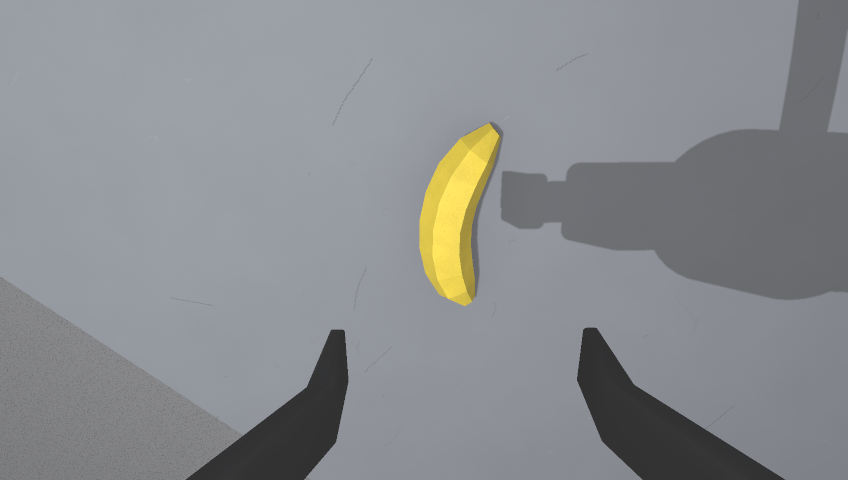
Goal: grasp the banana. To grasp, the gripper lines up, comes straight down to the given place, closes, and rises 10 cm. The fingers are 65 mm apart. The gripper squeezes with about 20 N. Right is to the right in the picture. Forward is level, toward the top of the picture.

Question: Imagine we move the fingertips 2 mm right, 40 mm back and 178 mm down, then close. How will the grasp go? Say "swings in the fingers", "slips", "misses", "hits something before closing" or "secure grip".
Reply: secure grip

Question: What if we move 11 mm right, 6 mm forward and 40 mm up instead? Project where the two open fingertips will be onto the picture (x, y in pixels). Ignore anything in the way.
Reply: (372, 450) and (685, 448)

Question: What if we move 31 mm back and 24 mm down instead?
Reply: (360, 390) and (551, 389)

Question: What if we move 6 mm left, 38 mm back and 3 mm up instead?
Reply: (333, 466) and (548, 465)
